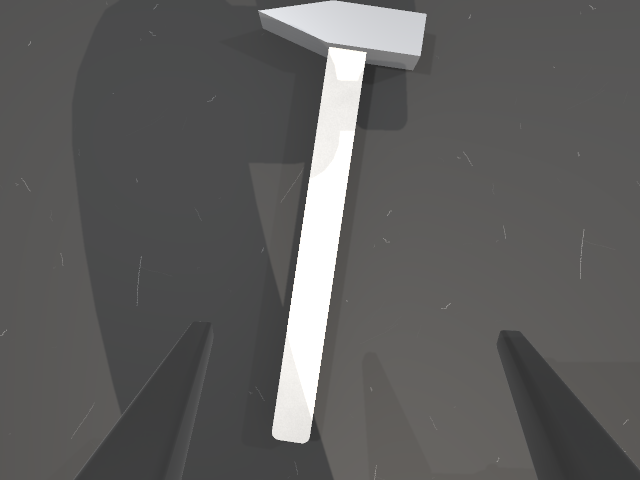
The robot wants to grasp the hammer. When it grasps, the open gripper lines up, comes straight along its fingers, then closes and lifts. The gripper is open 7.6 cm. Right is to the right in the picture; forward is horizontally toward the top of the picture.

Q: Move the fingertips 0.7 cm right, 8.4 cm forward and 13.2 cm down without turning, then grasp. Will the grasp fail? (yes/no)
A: no
